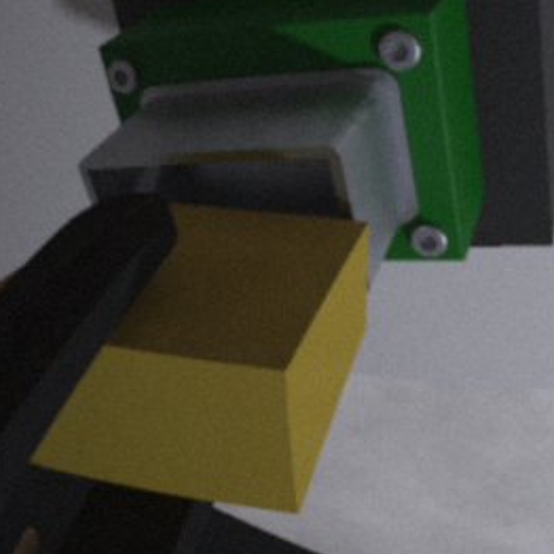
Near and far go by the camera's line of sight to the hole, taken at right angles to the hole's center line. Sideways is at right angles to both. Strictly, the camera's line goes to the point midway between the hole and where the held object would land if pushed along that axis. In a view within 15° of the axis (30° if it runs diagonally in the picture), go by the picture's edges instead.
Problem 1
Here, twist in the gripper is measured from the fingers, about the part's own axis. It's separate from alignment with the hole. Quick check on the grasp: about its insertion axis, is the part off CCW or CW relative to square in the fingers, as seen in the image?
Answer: CW

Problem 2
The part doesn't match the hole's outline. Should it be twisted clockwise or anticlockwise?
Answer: anticlockwise

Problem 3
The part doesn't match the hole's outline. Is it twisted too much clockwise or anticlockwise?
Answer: clockwise

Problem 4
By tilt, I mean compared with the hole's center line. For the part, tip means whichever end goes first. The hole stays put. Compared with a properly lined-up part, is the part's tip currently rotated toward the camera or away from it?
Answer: The tip is rotated 16° away from the camera.

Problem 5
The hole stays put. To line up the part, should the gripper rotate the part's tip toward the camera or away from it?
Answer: Rotate the tip 16° toward the camera.

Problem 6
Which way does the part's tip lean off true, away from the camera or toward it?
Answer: Away

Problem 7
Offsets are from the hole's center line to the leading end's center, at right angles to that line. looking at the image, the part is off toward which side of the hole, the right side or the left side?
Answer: the right side

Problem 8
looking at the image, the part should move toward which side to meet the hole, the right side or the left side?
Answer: the left side
